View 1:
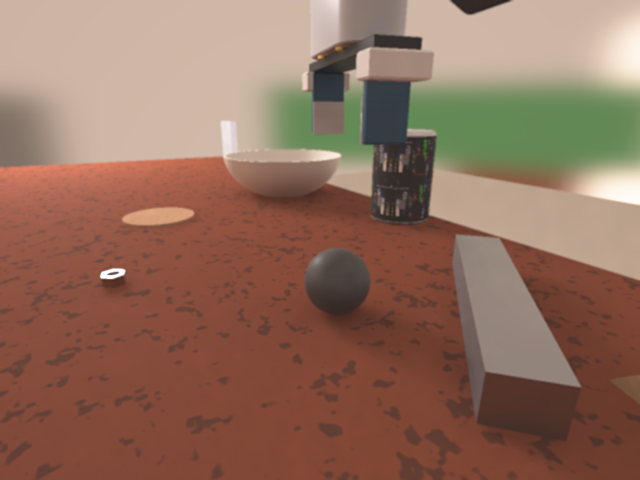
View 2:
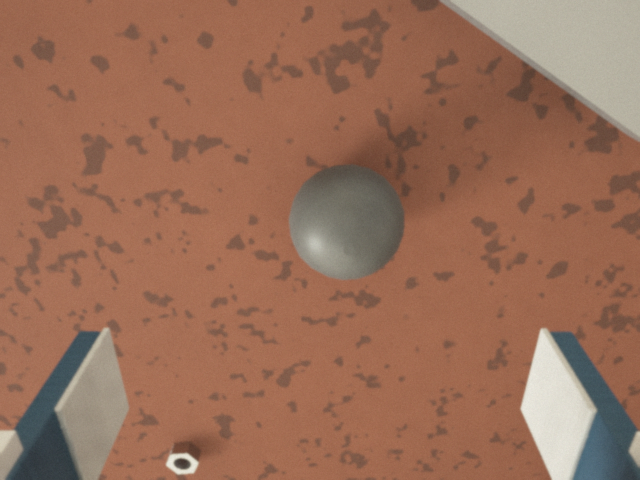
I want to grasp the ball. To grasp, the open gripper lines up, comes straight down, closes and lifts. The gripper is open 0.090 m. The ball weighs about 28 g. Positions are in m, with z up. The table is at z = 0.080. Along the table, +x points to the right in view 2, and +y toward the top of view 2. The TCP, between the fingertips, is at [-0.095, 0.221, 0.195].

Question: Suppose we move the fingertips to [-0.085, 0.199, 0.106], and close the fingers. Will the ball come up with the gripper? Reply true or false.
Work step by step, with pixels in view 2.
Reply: Open fingertips: [234, 255] and [462, 255]
Their height above the table: 0.026 m
Way in: clear.
The fingers overlap it by 0.018 m from their tips.
Width at the pads: 0.042 m
Once gripped, the pads press on it about 10° from head-on.
Weight: about 28 g
Center of mass: [346, 222], 0.011 m horizontally from the middle of where it's gripped
The pads can hold that.
Answer: true
